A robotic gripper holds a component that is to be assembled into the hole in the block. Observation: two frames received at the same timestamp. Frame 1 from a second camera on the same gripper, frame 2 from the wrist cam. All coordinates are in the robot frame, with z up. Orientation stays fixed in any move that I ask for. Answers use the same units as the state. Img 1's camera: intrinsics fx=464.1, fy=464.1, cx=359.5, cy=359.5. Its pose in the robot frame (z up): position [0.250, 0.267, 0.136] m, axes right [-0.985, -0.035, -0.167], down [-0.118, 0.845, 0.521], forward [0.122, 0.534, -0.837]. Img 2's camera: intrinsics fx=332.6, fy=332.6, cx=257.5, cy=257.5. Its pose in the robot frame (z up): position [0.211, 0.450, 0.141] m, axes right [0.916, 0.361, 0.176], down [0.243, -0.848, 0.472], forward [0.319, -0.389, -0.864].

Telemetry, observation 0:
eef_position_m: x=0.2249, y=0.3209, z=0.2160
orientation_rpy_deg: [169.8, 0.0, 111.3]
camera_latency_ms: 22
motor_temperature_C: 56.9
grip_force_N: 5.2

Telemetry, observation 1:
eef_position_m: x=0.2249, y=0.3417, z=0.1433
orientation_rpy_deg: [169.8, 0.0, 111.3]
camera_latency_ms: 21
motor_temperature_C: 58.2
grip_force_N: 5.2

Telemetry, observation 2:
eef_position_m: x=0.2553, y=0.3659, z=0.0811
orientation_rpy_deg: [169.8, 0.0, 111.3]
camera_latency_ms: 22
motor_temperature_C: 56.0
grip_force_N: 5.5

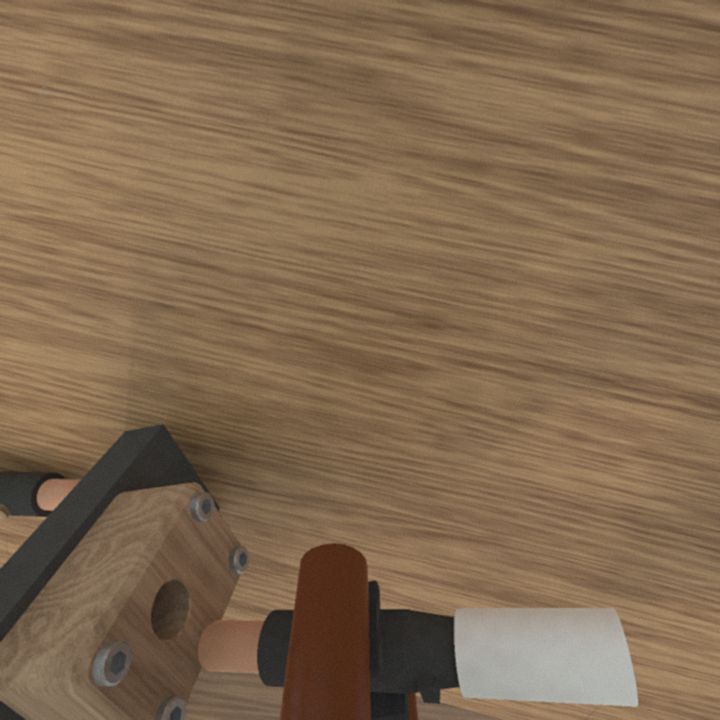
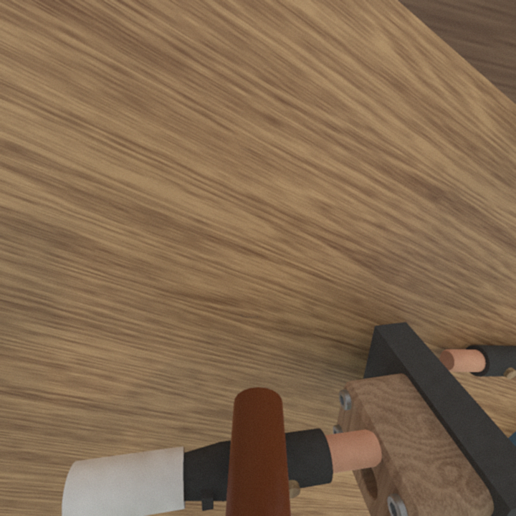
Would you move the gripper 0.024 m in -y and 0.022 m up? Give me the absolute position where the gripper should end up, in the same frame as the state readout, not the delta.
x=0.2553, y=0.3419, z=0.1031

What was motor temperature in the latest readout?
56.0 C

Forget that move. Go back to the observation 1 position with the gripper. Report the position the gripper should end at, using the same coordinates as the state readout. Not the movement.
x=0.2249, y=0.3417, z=0.1433
